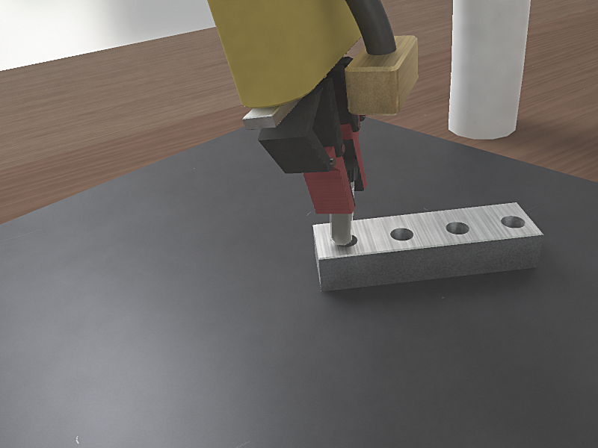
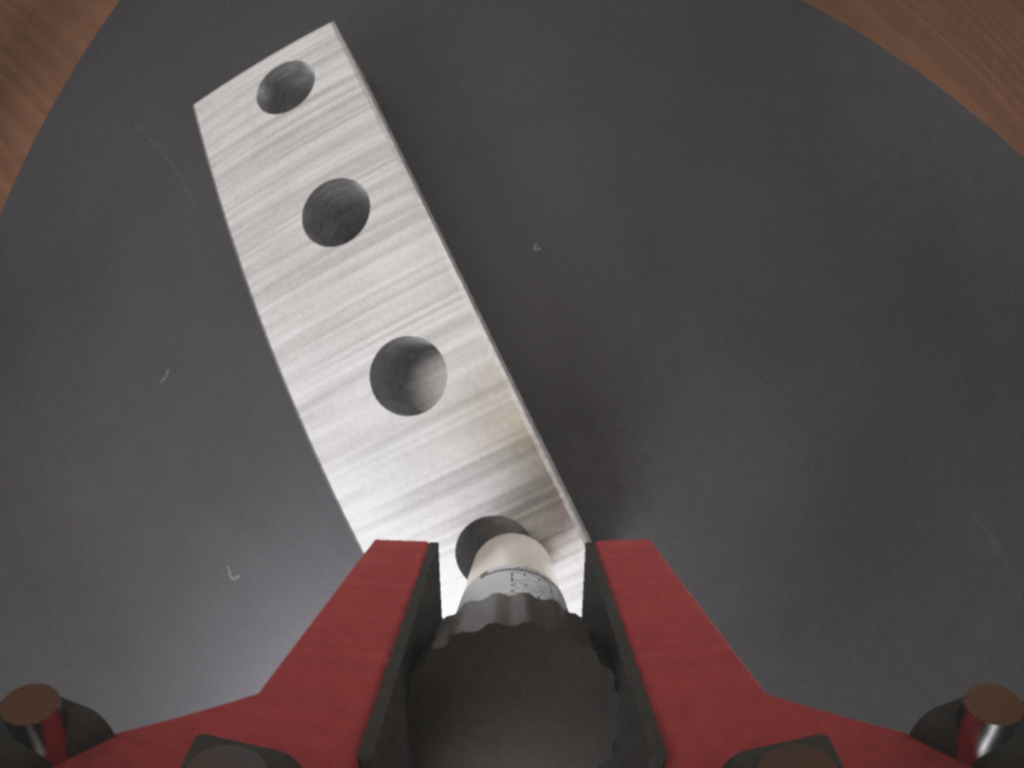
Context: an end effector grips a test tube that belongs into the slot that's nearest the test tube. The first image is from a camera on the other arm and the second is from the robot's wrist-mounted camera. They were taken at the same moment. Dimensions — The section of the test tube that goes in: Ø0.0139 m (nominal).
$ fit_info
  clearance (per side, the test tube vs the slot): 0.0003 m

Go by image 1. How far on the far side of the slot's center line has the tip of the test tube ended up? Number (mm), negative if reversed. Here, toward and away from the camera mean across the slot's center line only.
-2.4

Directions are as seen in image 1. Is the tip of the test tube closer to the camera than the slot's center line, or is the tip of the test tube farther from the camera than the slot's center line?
closer

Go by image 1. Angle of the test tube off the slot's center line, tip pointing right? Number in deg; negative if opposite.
-3

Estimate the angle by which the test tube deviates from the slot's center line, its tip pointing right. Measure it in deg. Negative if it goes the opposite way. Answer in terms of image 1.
-3

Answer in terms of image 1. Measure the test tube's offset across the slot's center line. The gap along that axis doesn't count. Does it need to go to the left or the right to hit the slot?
right

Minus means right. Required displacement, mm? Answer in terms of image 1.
-3.2 mm

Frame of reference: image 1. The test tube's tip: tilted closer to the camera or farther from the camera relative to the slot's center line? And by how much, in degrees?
4° farther

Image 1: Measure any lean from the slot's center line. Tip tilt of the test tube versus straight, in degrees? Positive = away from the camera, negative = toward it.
+4°

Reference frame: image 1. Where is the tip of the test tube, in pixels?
(340, 239)

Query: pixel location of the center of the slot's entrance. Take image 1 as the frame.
(346, 240)

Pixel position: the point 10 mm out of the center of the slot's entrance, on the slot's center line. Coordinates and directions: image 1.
(345, 227)

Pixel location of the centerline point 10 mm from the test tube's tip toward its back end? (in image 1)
(341, 226)

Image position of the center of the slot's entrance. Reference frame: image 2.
(494, 554)

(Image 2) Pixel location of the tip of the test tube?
(512, 571)

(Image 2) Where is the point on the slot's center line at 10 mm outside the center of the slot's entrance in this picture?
(489, 570)

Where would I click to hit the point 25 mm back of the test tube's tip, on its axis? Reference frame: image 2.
(512, 612)

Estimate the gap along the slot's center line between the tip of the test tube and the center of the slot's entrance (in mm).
2.9

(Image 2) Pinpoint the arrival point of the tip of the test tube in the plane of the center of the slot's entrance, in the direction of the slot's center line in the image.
(513, 566)

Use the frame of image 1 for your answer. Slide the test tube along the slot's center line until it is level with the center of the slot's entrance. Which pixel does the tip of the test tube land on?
(341, 242)

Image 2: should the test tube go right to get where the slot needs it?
no

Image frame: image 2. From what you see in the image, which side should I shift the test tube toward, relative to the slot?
The left
